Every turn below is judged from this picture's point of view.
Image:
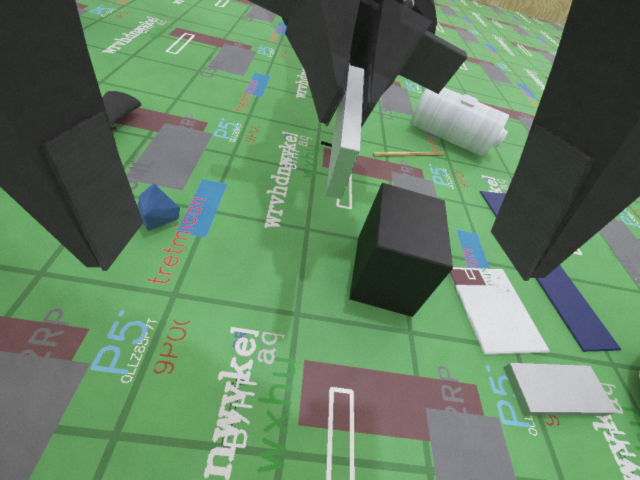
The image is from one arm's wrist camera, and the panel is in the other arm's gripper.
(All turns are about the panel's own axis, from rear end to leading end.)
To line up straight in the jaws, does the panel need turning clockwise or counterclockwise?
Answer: clockwise
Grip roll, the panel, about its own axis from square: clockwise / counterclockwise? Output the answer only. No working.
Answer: counterclockwise
